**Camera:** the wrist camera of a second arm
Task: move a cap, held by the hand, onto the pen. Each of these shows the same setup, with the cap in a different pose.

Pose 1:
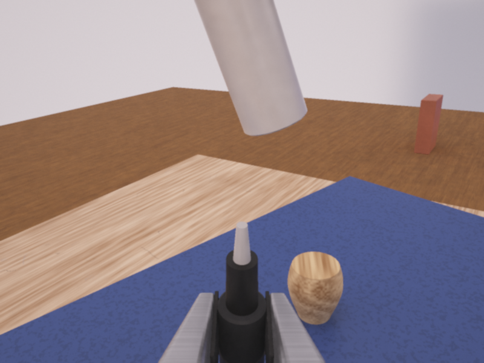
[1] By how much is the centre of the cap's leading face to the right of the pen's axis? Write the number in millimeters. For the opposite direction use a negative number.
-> 7
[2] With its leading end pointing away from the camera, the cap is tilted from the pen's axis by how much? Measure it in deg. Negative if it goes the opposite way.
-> -5.7
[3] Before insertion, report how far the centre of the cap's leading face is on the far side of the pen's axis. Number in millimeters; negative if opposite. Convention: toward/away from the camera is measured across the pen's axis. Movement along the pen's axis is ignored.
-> 6

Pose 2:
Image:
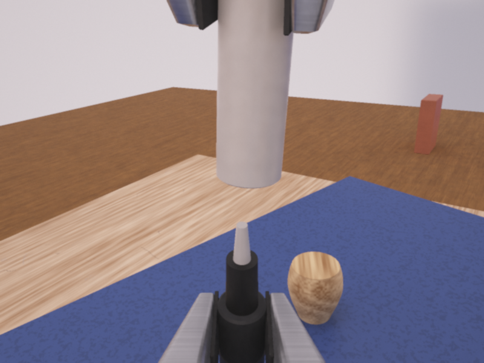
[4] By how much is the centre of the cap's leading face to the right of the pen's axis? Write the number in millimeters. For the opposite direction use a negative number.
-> 1
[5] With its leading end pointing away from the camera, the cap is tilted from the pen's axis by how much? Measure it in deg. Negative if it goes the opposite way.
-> -6.6
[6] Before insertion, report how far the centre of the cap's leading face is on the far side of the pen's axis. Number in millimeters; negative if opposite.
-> 1

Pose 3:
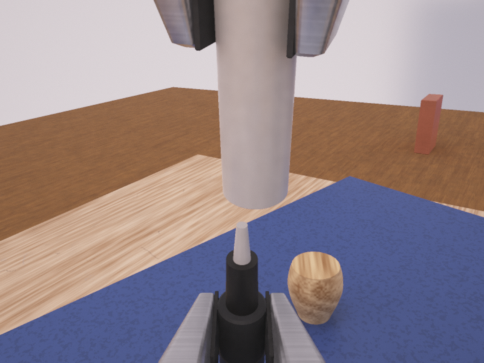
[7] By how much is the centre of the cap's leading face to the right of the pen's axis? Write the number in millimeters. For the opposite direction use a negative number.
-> 3
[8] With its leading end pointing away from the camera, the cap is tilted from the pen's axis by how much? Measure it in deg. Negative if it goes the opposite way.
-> 2.7
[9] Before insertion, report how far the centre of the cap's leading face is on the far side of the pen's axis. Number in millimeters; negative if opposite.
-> -1

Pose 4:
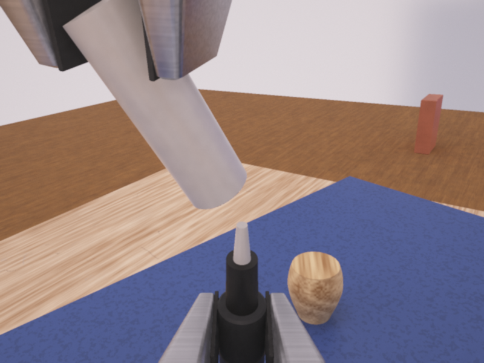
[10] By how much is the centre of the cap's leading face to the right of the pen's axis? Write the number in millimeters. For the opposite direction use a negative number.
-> -5
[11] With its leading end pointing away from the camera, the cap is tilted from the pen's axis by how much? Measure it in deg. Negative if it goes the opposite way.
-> 3.9
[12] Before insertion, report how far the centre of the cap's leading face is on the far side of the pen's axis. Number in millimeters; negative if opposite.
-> 2
